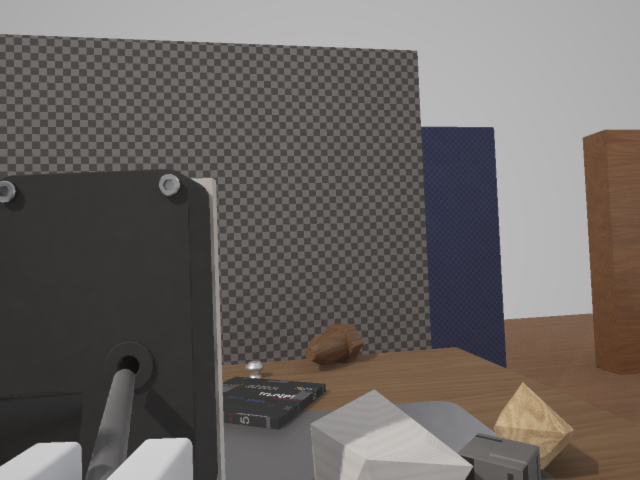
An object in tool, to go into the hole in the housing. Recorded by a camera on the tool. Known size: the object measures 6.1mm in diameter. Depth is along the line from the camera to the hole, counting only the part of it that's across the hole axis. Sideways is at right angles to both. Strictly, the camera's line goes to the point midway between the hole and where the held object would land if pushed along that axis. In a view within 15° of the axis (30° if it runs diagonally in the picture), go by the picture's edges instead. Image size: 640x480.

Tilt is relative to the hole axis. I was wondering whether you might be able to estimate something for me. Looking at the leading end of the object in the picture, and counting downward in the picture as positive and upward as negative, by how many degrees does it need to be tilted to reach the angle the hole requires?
+11°

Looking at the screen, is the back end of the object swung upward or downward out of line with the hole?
downward

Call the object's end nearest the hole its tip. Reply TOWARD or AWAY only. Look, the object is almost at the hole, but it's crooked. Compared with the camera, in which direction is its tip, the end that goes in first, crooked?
AWAY

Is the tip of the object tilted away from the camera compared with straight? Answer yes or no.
yes

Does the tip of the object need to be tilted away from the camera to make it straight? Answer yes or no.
no

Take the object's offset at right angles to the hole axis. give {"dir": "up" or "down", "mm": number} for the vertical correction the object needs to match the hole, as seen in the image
{"dir": "up", "mm": 3}

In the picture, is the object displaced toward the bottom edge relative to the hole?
Yes

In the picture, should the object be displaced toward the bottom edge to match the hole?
No
